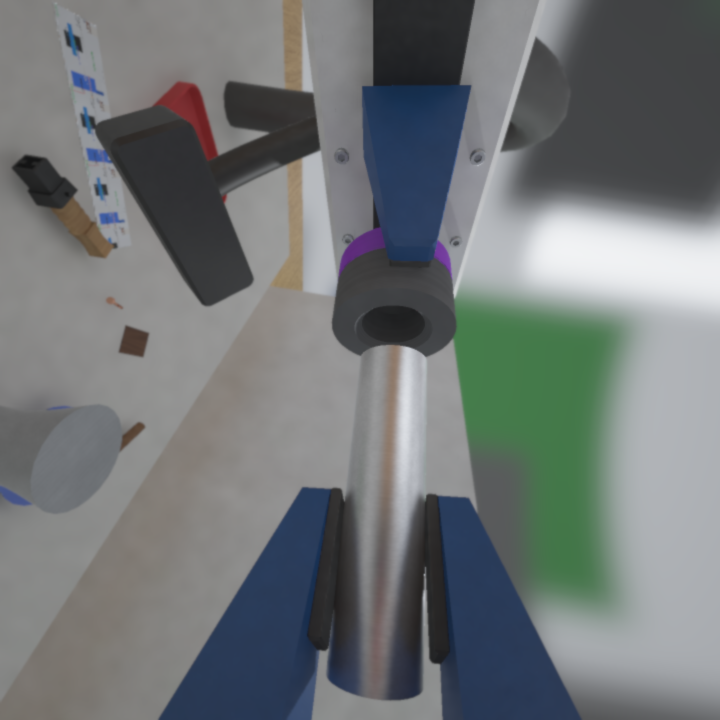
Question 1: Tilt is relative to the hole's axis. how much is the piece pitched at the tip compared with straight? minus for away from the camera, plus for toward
+4°
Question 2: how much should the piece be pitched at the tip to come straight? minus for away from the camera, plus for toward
-4°
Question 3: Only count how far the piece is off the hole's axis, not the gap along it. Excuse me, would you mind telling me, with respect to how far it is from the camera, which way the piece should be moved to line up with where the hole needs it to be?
Farther from the camera
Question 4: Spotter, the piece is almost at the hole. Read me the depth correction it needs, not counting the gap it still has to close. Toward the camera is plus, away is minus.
-1 mm
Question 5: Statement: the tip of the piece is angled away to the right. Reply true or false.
true
